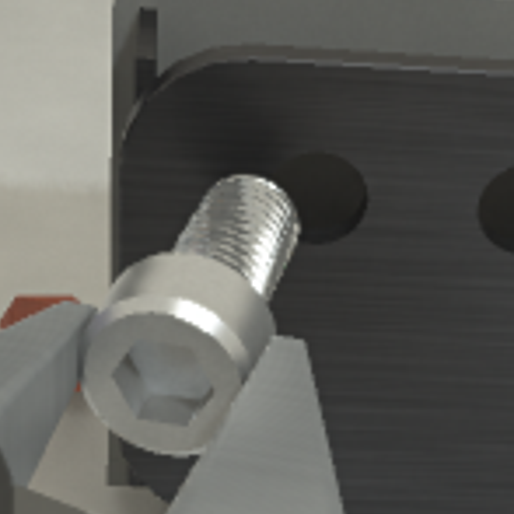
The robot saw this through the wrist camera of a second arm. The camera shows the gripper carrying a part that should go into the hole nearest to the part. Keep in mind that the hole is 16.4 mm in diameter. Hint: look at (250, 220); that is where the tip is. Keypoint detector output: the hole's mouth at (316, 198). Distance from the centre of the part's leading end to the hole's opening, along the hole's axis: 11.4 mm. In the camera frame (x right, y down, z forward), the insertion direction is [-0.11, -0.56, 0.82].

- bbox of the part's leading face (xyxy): [204, 176, 296, 262]
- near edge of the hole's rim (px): (314, 152)
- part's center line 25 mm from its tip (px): (210, 295)
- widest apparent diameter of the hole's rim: 103 px
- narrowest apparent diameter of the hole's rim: 91 px
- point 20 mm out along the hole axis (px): (321, 259)
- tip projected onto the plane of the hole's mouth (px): (249, 186)
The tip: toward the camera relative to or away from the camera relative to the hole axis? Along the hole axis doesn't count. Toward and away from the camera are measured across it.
toward
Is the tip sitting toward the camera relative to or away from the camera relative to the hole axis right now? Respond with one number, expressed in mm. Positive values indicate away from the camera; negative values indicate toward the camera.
-2.7
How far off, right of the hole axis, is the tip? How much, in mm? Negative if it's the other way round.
-10.5
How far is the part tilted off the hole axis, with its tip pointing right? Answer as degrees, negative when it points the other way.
+14
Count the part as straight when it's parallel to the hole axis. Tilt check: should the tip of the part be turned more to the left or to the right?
left
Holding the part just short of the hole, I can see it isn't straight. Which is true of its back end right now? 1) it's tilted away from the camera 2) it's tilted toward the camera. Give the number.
2
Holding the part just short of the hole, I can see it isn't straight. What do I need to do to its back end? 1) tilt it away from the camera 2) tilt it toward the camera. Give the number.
1
